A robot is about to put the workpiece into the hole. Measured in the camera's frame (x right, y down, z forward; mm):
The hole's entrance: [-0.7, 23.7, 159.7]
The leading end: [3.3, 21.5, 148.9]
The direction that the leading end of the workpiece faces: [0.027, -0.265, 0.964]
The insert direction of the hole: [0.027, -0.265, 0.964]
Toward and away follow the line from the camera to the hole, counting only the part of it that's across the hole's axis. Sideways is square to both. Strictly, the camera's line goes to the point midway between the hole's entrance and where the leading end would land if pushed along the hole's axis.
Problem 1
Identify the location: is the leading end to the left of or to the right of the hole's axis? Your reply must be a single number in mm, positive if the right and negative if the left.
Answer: +4.1

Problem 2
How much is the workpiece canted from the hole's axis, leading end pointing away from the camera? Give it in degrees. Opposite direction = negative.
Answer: 0

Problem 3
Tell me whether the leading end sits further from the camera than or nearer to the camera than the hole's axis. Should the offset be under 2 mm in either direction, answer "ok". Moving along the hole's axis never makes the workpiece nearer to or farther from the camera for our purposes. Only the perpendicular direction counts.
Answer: nearer
